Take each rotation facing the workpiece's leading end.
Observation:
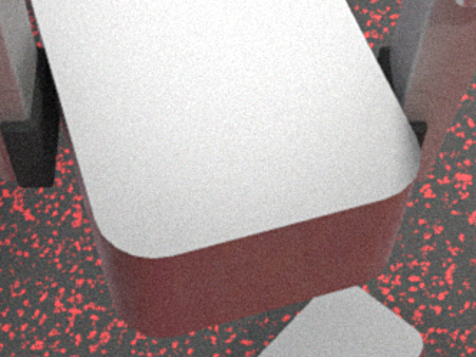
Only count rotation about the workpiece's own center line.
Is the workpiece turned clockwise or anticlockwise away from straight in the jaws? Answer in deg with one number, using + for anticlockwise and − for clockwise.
-17
